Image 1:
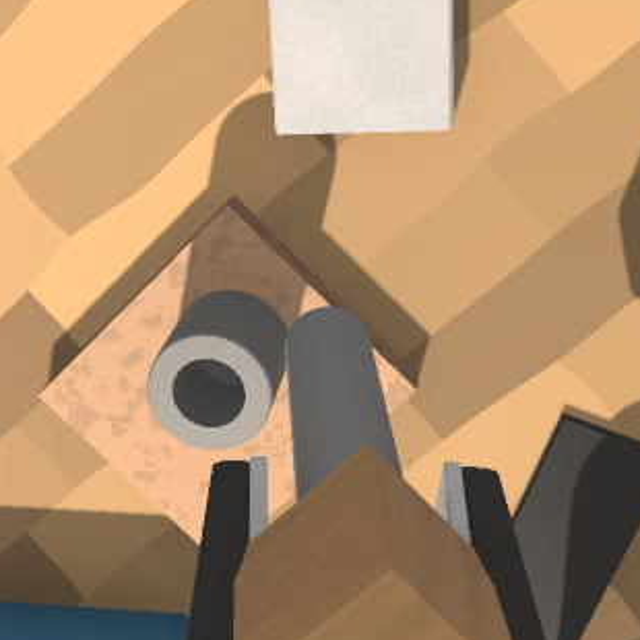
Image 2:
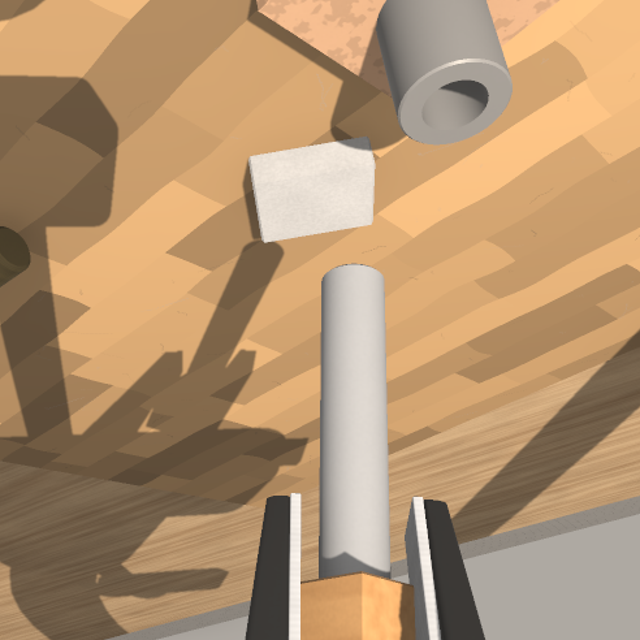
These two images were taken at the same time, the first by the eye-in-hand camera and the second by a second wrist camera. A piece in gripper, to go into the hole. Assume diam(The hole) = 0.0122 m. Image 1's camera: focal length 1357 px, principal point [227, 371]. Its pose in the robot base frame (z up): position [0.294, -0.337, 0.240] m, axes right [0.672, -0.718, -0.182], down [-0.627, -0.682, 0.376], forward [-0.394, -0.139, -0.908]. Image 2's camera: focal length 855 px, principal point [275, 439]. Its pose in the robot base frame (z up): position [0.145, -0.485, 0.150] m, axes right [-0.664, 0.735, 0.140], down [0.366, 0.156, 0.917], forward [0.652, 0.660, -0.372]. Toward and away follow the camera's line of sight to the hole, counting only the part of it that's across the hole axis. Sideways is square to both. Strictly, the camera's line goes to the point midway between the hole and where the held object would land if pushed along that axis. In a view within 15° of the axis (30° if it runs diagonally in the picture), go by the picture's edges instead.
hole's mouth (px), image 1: [208, 393]
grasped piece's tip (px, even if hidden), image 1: [327, 345]
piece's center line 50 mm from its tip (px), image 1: [353, 512]
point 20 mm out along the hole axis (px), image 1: [182, 445]
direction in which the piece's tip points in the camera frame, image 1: [0.01, -0.37, 0.93]
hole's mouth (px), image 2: [455, 105]
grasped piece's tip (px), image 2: [352, 279]
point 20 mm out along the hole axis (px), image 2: [480, 195]
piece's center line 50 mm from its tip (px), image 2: [354, 533]
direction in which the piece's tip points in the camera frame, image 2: [0.03, -0.93, 0.36]
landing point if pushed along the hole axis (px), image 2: [333, 186]
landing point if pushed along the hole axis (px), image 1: [343, 294]

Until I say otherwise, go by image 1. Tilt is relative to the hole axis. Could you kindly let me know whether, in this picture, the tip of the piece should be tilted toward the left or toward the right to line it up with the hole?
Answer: The tip should be tilted toward the right.

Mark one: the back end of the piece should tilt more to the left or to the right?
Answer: left

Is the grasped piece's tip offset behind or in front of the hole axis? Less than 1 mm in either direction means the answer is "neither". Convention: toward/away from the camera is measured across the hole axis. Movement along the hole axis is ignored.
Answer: in front

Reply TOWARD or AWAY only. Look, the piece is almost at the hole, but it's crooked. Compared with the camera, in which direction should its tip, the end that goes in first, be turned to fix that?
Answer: TOWARD

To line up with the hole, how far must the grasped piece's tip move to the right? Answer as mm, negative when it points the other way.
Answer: -14

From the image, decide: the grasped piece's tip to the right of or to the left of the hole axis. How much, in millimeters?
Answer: right, 14 mm

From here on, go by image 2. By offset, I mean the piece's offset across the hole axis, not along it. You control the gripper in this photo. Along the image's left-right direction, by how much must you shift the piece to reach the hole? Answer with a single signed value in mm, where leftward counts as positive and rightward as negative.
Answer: -25 mm

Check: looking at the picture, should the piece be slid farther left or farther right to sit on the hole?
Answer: Farther right
